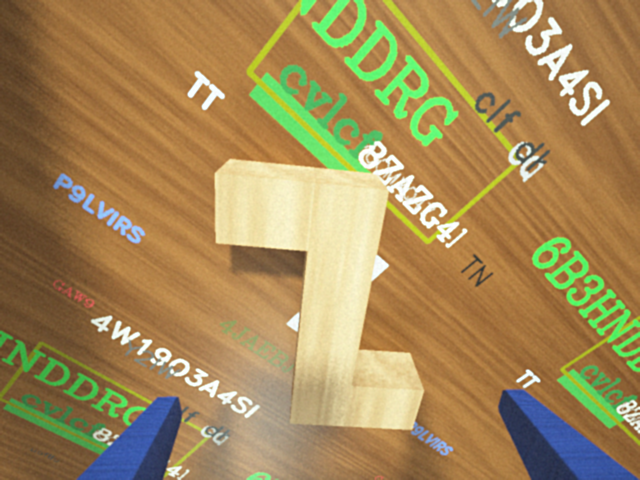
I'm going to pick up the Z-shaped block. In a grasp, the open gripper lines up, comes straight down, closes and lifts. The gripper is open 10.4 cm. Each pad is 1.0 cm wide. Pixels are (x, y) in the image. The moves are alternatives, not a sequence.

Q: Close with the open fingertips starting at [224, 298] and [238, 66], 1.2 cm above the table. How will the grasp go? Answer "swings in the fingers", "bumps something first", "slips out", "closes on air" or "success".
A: success

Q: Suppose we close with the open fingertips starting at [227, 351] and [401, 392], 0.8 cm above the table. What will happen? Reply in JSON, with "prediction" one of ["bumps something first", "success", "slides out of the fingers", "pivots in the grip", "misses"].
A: {"prediction": "bumps something first"}

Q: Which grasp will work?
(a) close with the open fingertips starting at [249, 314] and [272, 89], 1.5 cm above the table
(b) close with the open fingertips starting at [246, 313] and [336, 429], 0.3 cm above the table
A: (a)

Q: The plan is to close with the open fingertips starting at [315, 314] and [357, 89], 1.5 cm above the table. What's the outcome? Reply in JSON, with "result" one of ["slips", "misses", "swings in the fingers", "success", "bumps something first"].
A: {"result": "bumps something first"}

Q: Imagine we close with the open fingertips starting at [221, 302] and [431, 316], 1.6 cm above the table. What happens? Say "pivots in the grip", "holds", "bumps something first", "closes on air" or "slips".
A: holds

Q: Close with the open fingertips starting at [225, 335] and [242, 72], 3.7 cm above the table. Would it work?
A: No
